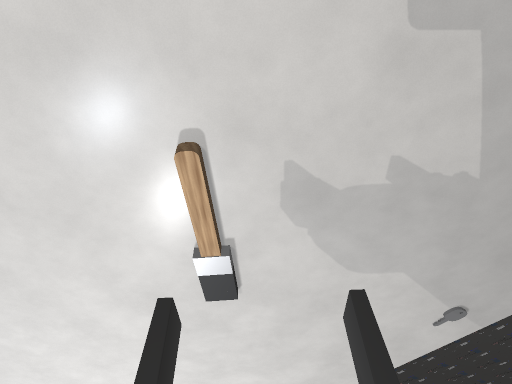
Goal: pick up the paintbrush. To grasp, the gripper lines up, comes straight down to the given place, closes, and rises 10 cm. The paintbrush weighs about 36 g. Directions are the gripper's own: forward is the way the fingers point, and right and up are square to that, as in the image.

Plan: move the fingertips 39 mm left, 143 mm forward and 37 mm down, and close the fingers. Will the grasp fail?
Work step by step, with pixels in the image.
Open fingertips: (162, 163) and (241, 160)
Their height above the table: 8 mm
Way in: clear.
The fingers overlap it by 4 mm from their tips.
Width at the pads: 18 mm
Once gripped, the pads press on it head-on.
Weight: about 36 g
Center of mass: (210, 245), 93 mm horizontally from the middle of where it's gripped
The pads can hold that.
Answer: No

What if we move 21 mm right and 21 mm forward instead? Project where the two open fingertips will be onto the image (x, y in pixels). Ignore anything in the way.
(238, 260) and (386, 254)

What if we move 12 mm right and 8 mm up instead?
(210, 297) and (385, 290)
